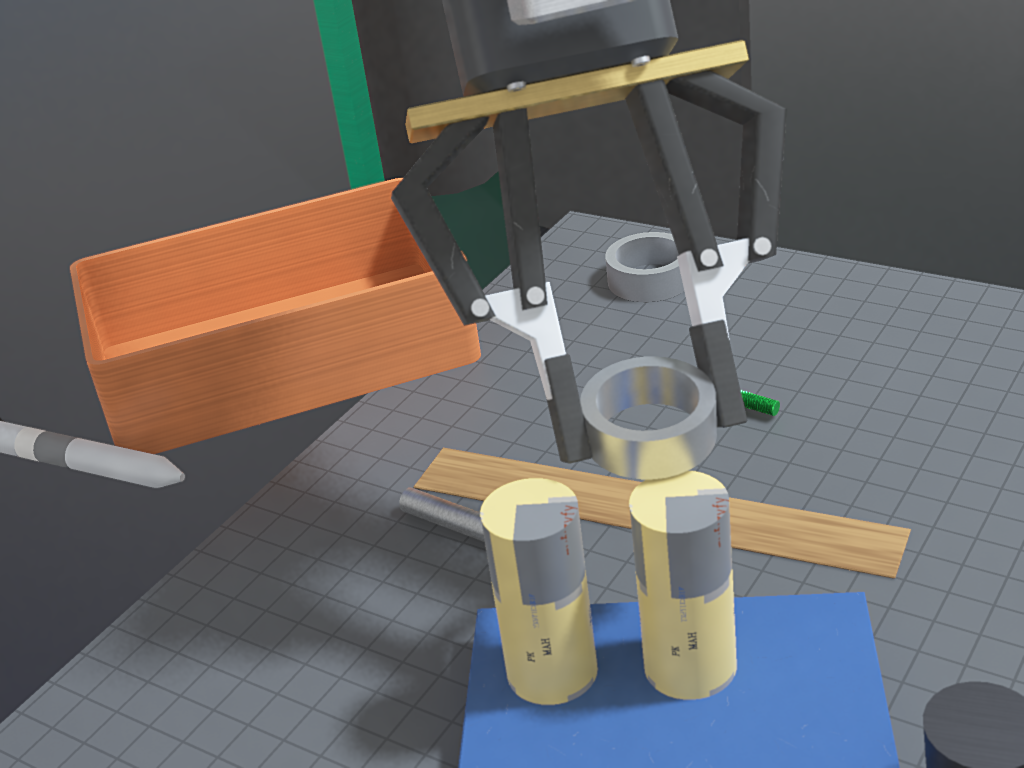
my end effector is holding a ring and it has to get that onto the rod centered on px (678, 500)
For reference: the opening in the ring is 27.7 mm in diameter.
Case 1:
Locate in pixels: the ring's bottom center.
[650, 435]
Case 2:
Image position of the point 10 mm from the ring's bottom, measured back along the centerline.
[648, 407]
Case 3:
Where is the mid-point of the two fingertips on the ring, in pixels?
[653, 442]
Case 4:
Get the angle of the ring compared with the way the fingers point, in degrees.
38
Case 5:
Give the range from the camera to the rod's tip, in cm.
37.9 cm
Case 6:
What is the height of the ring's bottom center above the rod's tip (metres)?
0.002
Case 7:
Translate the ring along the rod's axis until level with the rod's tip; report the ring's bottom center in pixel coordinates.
[650, 442]
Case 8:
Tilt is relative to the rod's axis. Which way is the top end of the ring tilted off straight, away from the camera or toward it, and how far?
Toward the camera, 4 degrees
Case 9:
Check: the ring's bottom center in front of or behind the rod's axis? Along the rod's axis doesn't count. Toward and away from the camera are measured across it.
Behind
